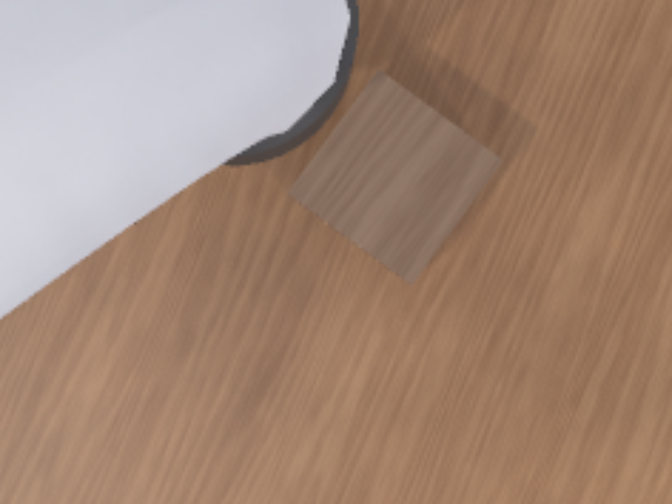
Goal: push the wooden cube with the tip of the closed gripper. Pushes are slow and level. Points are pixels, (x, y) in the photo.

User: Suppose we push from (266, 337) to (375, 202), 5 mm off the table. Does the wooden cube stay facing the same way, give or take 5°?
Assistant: Yes
